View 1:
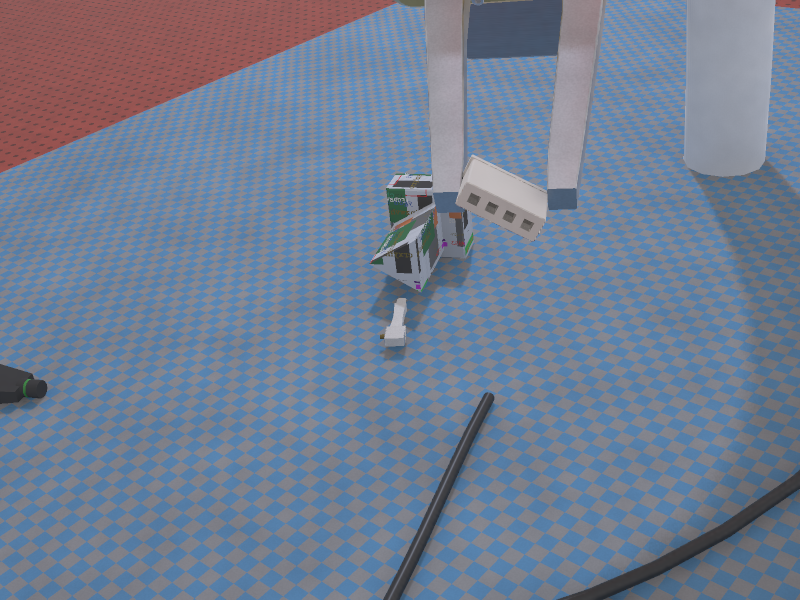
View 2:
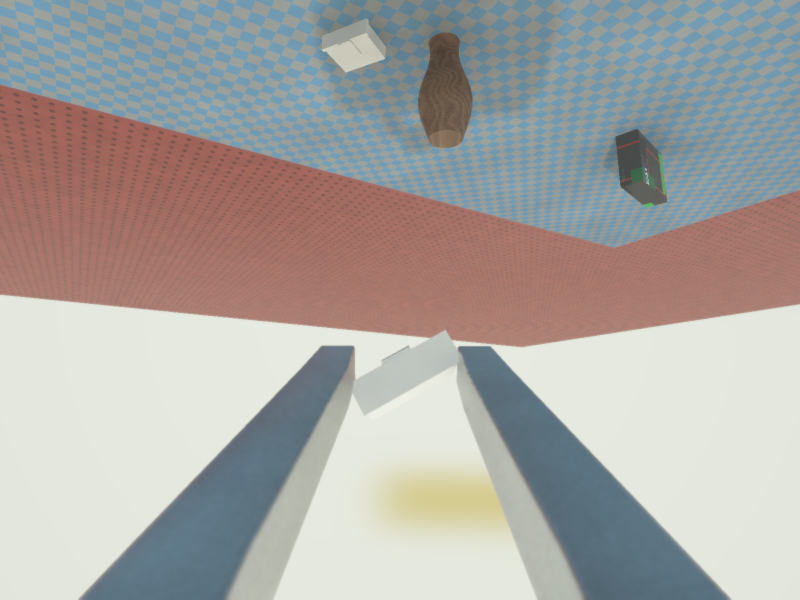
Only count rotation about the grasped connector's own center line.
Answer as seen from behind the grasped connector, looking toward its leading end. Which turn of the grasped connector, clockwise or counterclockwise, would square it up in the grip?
Clockwise
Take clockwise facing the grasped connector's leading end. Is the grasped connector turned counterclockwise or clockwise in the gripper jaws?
Clockwise
